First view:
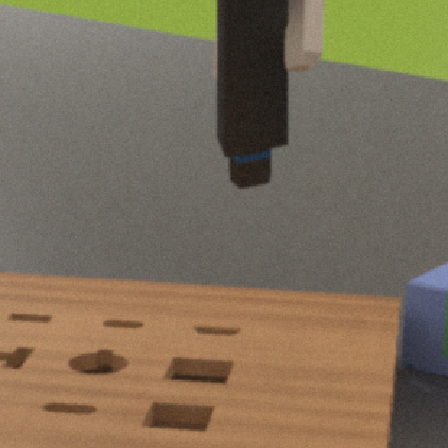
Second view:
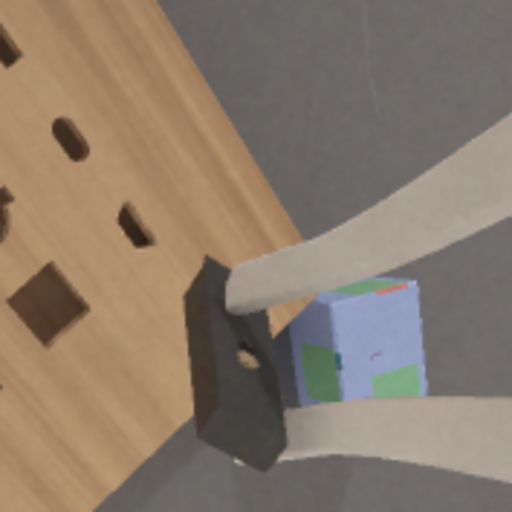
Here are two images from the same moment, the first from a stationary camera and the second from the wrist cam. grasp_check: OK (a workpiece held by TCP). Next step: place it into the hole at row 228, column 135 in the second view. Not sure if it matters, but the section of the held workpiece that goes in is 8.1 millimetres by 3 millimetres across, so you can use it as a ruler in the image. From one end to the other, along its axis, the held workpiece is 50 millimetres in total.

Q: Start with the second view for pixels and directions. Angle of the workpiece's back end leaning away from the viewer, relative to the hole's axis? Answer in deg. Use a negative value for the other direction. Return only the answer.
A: -22.7

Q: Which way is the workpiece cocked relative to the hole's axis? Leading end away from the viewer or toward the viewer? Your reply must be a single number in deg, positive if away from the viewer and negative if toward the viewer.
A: 22.7

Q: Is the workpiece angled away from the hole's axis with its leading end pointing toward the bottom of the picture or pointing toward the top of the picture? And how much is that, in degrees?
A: 22.0 degrees up

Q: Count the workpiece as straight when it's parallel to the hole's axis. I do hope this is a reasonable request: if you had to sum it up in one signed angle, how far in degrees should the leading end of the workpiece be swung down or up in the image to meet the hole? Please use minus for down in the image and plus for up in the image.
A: -22.0°

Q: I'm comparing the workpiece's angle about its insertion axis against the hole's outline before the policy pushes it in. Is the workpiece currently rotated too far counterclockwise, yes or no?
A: Yes.

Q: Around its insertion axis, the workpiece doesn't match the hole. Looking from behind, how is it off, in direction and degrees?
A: Counter-clockwise by 24.1°

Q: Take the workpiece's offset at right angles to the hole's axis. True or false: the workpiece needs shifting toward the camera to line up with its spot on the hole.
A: True

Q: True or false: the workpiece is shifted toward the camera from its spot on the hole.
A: False
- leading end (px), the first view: (252, 181)
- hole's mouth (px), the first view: (216, 330)
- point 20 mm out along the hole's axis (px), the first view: (218, 230)
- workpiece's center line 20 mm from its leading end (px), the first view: (252, 99)
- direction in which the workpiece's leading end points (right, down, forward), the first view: [-0.02, 0.63, 0.78]
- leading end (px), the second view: (221, 273)
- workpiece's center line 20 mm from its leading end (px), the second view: (228, 330)
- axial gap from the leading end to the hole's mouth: 31 mm
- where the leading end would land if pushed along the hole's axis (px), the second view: (146, 265)
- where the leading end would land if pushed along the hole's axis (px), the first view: (248, 336)

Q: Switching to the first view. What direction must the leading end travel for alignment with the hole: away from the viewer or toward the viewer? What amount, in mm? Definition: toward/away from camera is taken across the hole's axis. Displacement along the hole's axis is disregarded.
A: 3 mm away
